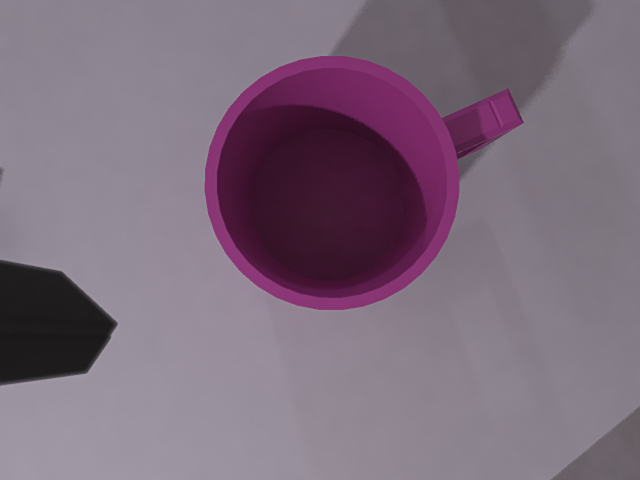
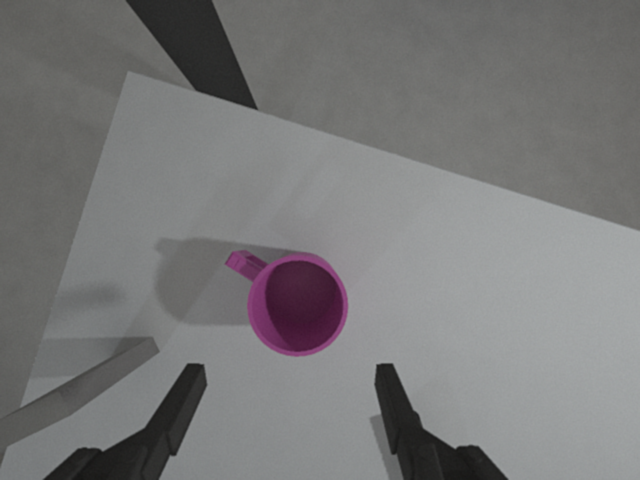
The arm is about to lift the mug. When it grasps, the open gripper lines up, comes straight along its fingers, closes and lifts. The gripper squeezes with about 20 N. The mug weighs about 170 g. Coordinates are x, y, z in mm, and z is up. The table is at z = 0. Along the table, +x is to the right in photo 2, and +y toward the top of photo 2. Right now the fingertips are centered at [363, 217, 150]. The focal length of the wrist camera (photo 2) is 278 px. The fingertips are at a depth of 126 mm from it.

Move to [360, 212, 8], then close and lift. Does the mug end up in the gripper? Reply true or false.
true
